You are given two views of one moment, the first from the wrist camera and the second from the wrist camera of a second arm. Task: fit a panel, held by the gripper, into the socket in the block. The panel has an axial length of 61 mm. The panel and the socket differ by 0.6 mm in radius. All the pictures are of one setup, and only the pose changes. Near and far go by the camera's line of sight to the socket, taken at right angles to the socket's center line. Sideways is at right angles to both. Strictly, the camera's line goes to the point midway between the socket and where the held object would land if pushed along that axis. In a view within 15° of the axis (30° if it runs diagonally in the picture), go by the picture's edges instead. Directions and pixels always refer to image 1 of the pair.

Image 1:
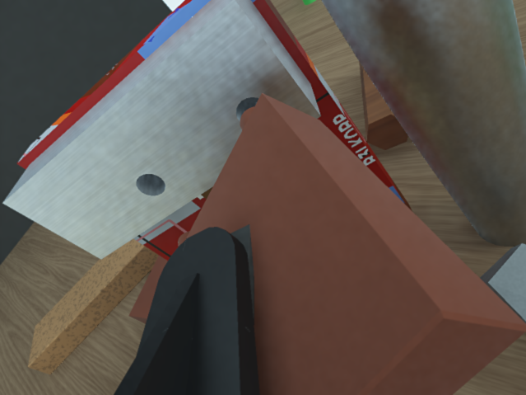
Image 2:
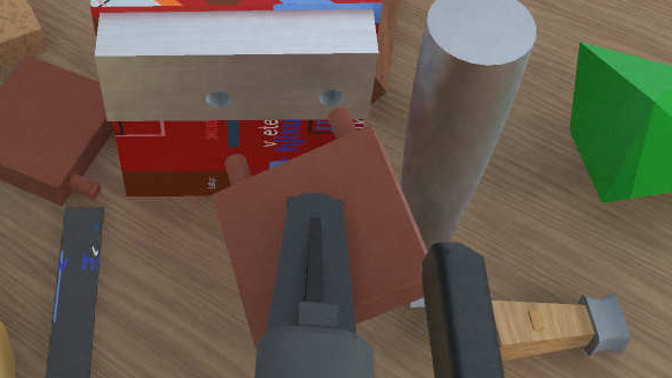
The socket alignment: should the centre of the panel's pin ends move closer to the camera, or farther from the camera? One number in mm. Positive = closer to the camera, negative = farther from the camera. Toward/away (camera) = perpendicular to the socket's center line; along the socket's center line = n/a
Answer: 2
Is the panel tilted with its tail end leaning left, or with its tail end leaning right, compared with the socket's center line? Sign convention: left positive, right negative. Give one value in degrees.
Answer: -12
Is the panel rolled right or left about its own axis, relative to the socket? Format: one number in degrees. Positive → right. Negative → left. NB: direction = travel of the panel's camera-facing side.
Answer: -22
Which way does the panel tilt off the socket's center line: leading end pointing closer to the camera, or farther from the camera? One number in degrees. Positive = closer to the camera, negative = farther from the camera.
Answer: -9
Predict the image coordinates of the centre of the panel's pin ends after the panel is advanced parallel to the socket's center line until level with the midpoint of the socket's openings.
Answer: [221, 158]

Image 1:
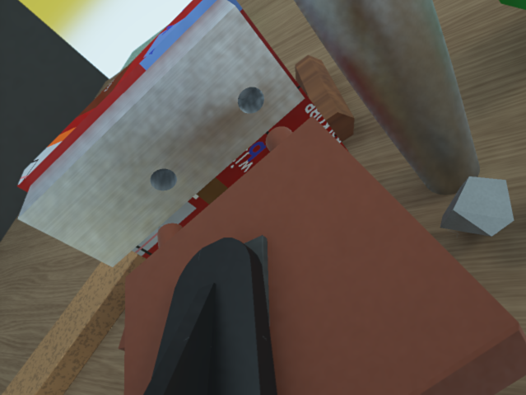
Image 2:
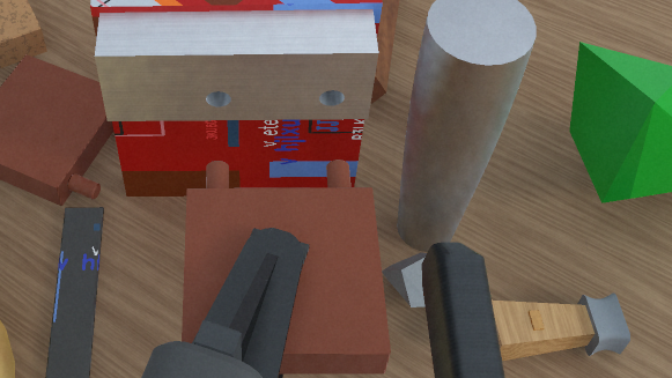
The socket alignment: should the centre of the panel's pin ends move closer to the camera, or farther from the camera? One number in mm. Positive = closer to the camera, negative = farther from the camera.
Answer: 0
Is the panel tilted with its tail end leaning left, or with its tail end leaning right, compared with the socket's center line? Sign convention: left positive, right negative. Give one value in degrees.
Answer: 0
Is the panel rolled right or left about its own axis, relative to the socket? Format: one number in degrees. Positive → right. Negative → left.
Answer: 0
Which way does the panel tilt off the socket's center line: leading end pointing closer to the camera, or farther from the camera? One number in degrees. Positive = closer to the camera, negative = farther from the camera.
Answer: 0
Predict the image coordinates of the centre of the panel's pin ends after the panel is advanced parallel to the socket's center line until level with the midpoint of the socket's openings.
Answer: [206, 141]

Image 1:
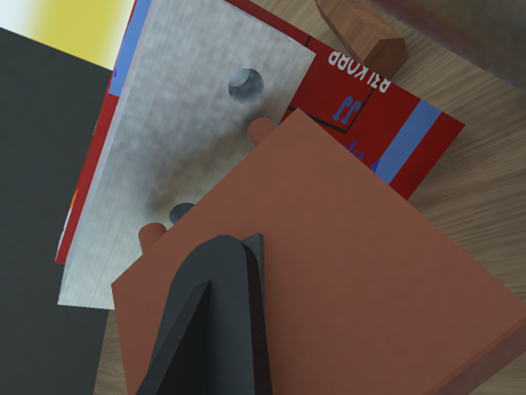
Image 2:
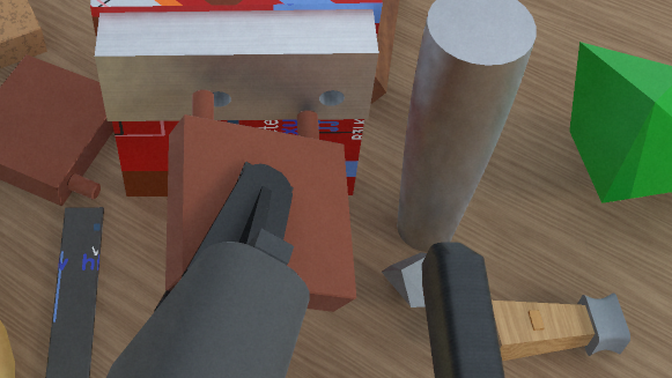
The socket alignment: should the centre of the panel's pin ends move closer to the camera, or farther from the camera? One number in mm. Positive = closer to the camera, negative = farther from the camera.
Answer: 5
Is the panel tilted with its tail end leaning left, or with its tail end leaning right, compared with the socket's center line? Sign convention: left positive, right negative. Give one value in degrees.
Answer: -7
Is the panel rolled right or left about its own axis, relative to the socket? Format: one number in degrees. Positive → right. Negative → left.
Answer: 24
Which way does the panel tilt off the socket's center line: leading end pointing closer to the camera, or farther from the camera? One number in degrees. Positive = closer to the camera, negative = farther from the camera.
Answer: 5
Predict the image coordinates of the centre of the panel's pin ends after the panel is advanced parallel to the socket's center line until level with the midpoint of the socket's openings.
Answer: [202, 177]

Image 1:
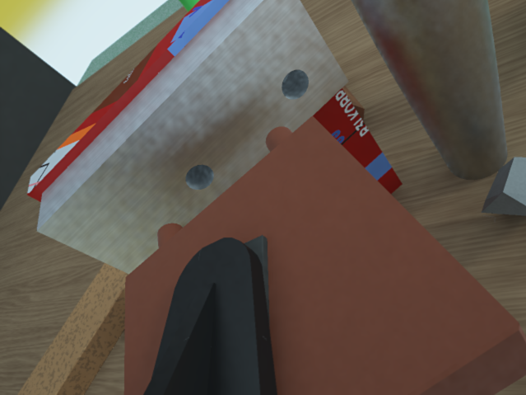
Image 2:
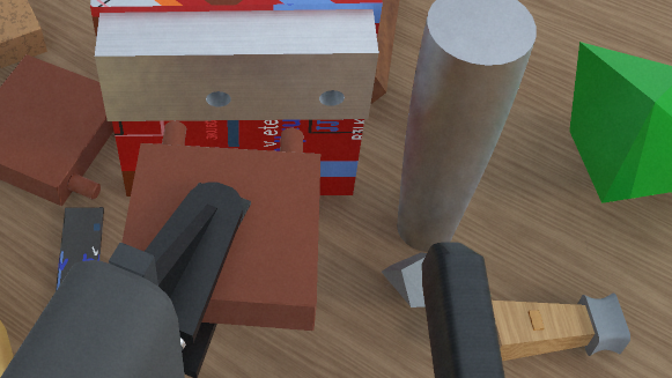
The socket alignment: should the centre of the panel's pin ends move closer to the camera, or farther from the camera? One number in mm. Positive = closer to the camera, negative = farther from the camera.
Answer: 1
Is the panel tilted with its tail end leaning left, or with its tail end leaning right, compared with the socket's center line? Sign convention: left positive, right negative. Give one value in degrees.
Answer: 5
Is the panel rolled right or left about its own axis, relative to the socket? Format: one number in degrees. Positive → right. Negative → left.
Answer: 0
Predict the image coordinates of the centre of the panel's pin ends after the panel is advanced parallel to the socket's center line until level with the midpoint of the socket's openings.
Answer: [208, 162]

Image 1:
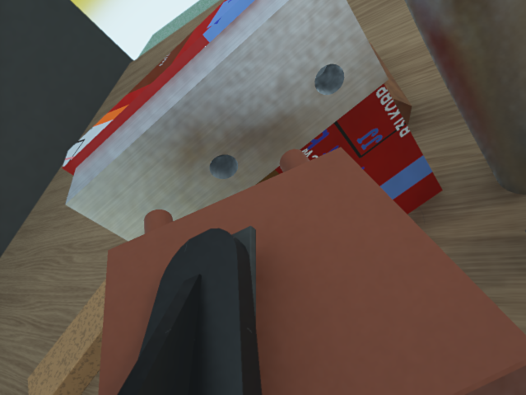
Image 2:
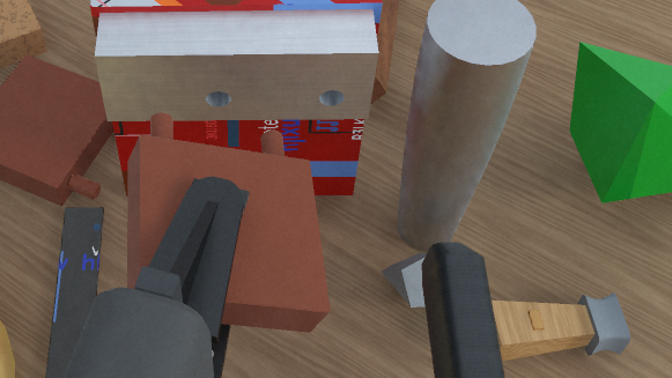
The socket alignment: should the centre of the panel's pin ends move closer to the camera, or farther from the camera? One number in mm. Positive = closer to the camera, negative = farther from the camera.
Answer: 4
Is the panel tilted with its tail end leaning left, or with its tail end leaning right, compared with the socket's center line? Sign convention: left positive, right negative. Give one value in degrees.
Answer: -3
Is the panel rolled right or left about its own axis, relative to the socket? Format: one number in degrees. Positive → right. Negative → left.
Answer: 20
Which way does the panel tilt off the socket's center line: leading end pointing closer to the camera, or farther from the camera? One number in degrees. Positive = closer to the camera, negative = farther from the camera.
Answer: -1
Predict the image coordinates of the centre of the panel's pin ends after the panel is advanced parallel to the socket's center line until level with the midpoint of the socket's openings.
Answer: [218, 163]

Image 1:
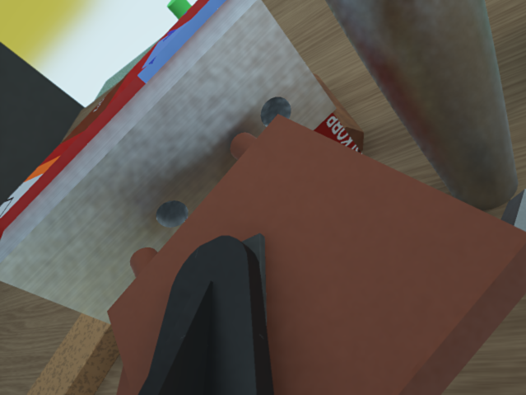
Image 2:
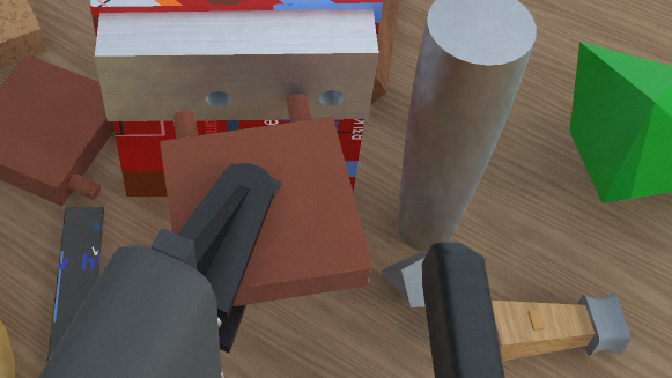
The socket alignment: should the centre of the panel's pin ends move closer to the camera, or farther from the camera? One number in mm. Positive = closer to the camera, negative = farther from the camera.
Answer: 3
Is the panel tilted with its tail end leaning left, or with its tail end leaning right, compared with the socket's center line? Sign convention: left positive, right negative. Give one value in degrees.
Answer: -10
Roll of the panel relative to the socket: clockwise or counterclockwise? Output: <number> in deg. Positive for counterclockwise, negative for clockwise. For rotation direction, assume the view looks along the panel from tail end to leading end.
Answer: 0
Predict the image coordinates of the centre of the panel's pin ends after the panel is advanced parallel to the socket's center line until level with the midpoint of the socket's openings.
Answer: [190, 194]
